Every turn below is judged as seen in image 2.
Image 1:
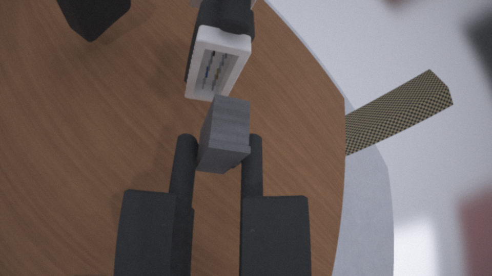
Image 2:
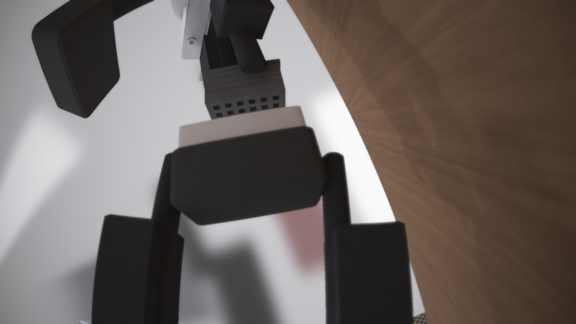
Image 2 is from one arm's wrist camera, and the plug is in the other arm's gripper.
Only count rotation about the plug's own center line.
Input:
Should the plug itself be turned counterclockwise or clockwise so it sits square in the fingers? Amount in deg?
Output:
Clockwise, 21°

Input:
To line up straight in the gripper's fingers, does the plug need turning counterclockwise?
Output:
No
